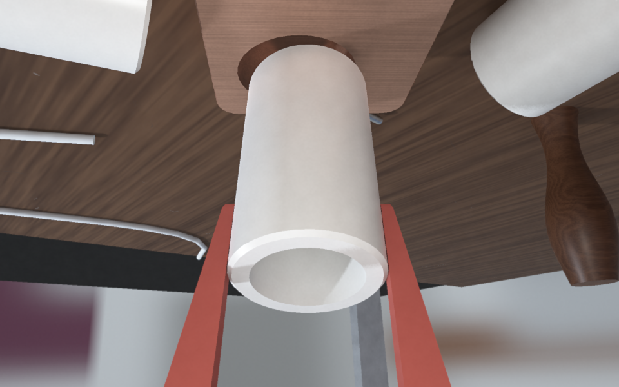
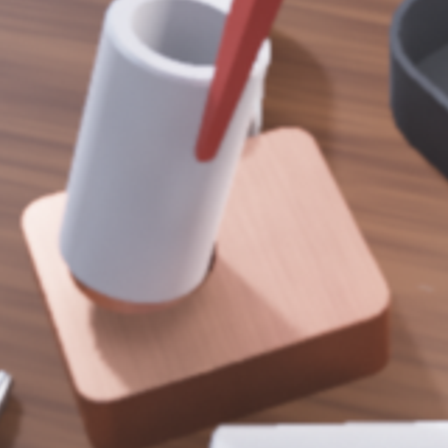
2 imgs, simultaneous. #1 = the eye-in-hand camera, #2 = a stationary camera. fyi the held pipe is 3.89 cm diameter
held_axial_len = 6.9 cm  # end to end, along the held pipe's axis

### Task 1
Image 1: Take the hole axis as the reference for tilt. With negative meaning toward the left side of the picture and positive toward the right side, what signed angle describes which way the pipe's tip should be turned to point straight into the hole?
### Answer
-2°

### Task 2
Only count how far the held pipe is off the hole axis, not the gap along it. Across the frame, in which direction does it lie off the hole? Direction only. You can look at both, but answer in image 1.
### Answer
right

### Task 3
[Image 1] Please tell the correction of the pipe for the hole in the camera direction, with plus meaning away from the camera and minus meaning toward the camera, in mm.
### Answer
-3 mm

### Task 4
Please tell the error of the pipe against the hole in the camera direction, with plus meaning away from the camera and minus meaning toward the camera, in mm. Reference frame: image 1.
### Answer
+3 mm

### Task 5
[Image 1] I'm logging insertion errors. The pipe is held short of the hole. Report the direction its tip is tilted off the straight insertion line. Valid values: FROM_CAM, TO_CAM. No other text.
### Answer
FROM_CAM
